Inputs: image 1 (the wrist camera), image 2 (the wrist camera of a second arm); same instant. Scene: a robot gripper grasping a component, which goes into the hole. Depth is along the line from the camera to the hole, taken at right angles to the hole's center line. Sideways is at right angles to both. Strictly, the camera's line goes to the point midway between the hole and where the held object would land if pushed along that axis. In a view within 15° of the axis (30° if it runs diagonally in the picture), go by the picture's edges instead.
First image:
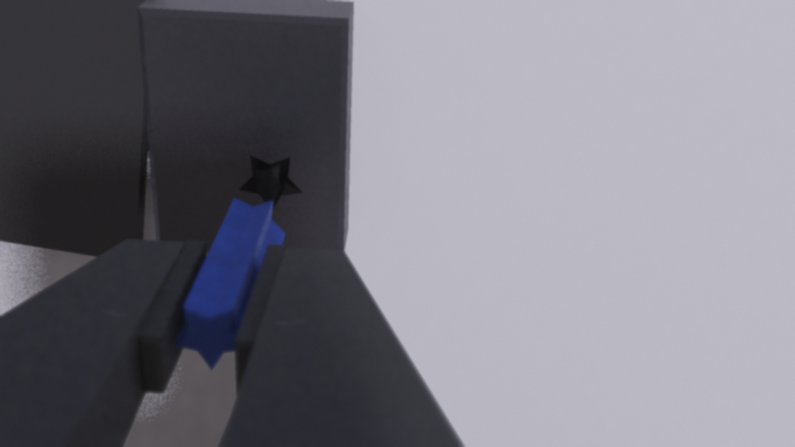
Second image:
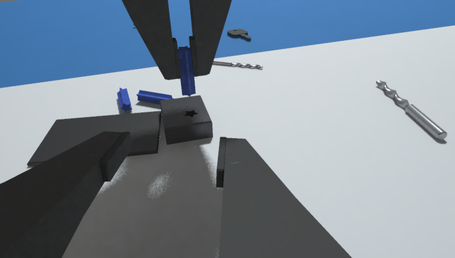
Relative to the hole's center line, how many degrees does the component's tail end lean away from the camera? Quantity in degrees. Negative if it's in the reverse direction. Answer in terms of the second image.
0.0
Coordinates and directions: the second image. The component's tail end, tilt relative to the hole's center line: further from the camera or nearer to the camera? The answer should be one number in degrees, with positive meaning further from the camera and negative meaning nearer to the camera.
0.0
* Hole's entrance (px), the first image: (270, 181)
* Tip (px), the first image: (254, 222)
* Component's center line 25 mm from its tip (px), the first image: (215, 321)
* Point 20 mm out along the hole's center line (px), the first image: (247, 243)
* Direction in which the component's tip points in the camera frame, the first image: [0.02, -0.44, 0.90]
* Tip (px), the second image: (188, 93)
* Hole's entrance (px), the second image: (190, 113)
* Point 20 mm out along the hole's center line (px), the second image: (187, 84)
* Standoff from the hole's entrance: 14 mm
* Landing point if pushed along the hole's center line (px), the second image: (190, 113)
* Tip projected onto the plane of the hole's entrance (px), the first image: (270, 181)
